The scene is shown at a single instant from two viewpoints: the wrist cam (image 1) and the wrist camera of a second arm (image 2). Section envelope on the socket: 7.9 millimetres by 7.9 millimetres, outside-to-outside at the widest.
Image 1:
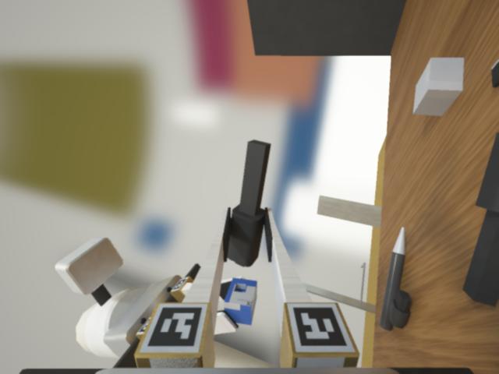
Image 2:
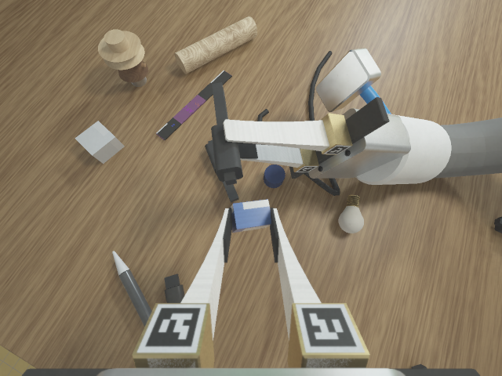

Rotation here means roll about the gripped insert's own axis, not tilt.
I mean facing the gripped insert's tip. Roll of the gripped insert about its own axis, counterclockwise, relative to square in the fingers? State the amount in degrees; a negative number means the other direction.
27

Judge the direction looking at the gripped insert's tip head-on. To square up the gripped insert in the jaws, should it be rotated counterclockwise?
no

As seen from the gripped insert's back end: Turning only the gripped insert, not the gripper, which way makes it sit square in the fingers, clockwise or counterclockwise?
counterclockwise

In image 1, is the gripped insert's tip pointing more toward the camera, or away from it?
away
